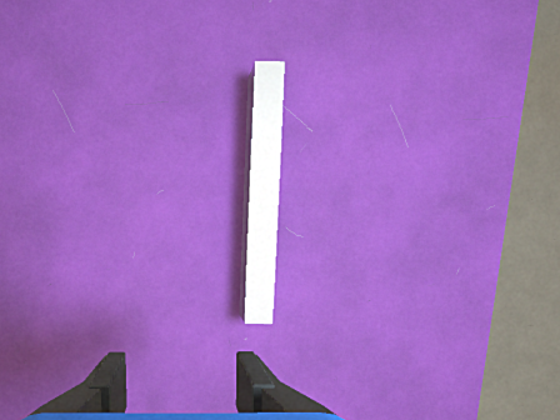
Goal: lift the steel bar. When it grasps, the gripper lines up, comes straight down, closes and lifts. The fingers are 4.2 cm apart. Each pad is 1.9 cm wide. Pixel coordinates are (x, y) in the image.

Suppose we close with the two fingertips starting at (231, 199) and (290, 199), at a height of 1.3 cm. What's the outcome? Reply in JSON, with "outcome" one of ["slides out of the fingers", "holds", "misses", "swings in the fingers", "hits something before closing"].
{"outcome": "holds"}
